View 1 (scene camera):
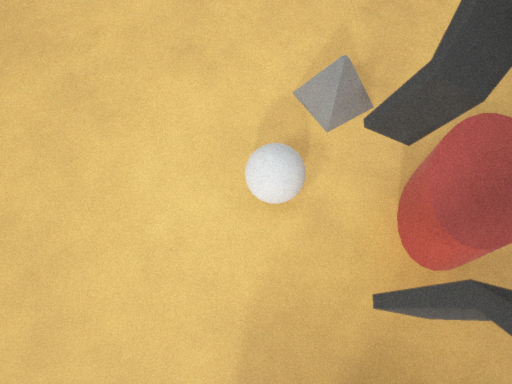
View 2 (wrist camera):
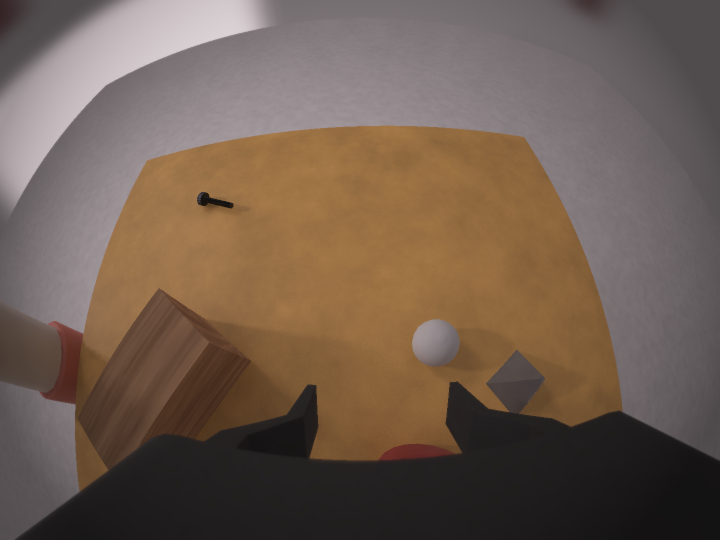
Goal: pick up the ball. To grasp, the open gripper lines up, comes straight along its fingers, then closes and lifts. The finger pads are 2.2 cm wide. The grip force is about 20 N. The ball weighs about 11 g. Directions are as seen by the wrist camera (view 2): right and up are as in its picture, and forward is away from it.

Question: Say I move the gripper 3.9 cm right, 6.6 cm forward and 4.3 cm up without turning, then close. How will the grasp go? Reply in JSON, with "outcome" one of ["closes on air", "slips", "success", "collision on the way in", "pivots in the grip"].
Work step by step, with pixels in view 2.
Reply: Open fingertips: (391, 298) and (476, 296)
Their height above the table: 3.0 cm
Way in: clear.
Between the pads: nothing. They close 0.4 cm to the side of it.
Answer: {"outcome": "closes on air"}
